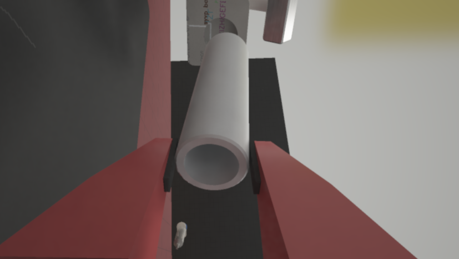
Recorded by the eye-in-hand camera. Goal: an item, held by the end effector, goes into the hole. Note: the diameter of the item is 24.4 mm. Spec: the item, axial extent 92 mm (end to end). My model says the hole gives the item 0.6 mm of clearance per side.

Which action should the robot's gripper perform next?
Swing the item's rear end 4° right and 5° up in the image, pivoting on its tip. Shift the item 3 mm left and 5 mm down in the image. Then guide it straight in.
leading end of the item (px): (226, 54)
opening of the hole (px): (220, 36)
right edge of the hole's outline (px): (237, 35)
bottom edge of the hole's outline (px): (220, 53)
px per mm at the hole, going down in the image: 1.4
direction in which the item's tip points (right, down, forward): [0.06, -0.64, 0.77]
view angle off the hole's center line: 14°
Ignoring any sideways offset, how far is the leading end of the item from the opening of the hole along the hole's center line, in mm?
Hard to tell from nearly end-on: roughly 56 to 81 mm. A look from the side would settle it.
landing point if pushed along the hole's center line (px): (224, 28)
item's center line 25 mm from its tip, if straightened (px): (227, 70)
